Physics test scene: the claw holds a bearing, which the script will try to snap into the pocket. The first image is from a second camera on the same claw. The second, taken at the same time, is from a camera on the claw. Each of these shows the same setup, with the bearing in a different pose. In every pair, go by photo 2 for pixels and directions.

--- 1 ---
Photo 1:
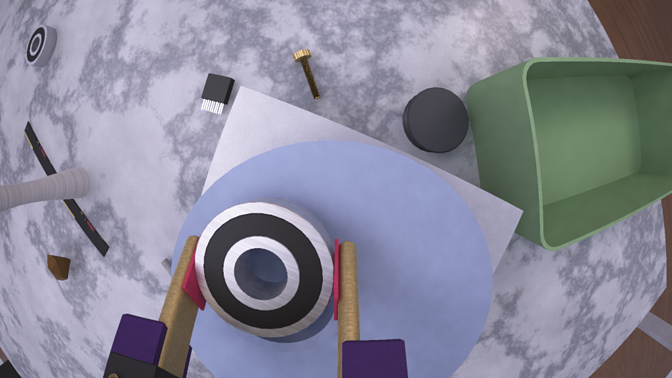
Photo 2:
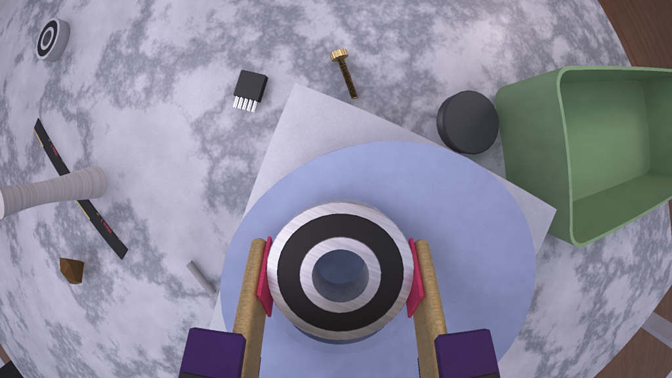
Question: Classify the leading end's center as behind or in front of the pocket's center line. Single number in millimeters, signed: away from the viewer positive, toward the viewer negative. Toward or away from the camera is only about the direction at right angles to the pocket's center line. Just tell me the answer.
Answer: -18.2
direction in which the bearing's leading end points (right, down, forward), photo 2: [0.01, -0.05, 1.00]

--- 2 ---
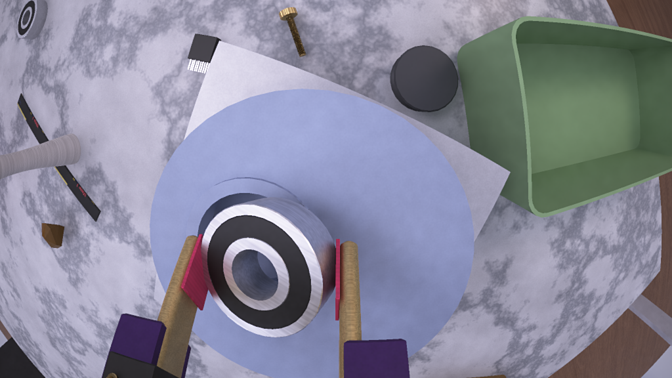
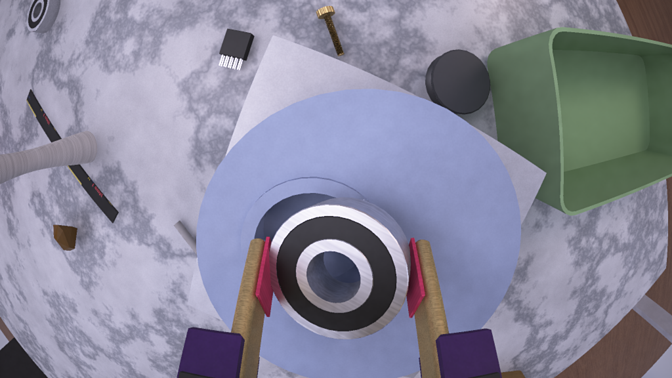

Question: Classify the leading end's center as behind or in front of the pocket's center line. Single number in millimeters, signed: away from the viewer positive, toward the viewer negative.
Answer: -1.3
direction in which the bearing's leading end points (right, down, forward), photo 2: [0.29, -0.09, 0.95]
